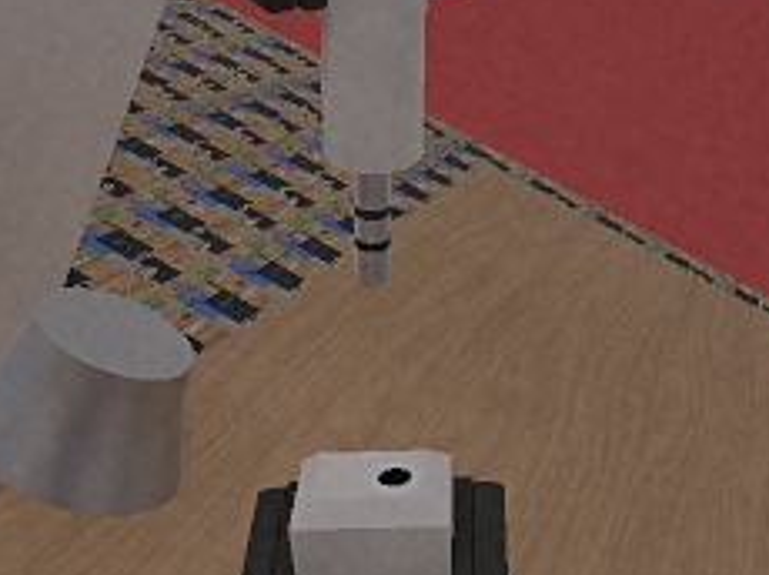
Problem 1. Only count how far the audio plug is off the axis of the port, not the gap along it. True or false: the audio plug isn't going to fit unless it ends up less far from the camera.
False
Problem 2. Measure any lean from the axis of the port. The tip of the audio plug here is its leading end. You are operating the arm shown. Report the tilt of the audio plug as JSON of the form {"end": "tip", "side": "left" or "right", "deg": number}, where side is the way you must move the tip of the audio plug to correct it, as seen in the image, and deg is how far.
{"end": "tip", "side": "right", "deg": 5}
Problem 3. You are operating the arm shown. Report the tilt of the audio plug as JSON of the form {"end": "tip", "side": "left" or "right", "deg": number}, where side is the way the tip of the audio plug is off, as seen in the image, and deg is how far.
{"end": "tip", "side": "left", "deg": 5}
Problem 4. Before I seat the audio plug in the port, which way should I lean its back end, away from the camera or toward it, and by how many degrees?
Away from the camera, by 5 degrees.
